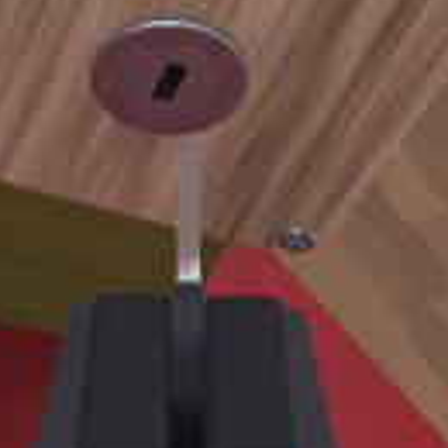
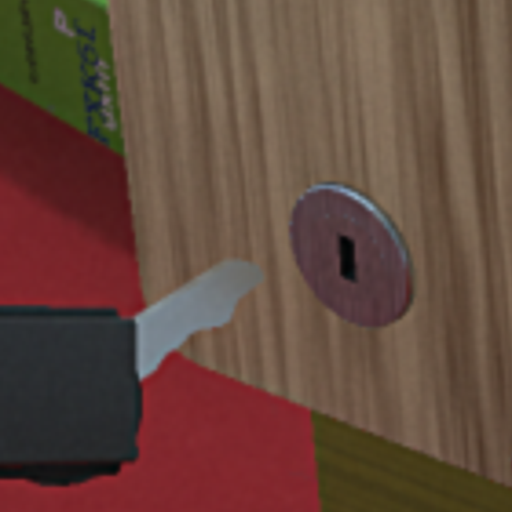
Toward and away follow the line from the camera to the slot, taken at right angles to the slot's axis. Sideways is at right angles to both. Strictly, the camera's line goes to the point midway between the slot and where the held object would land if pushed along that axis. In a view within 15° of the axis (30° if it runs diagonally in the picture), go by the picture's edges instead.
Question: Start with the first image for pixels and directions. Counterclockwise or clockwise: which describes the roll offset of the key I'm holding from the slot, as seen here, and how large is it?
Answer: Counterclockwise, 21°.
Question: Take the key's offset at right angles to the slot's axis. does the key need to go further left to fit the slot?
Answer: yes
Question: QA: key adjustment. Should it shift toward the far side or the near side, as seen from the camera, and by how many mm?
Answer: Far side, 6.0 mm
